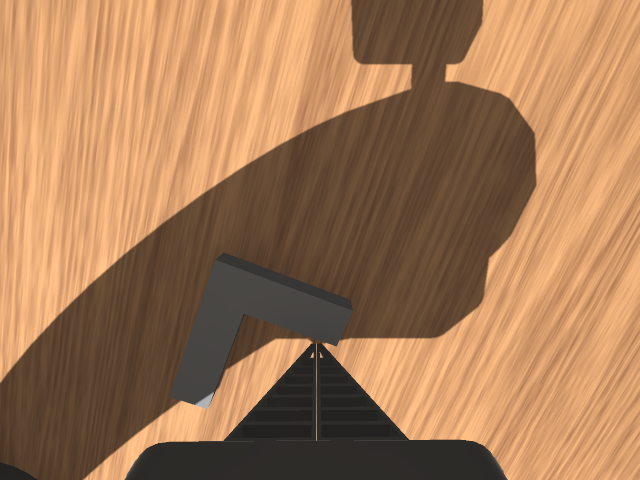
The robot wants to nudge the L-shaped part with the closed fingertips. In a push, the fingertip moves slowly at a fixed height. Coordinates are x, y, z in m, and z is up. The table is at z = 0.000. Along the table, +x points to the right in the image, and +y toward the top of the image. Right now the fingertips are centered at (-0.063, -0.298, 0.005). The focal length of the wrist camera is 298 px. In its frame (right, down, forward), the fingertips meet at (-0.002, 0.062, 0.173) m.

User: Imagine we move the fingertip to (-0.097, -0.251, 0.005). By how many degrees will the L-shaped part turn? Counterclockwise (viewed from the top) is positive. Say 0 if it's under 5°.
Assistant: 37
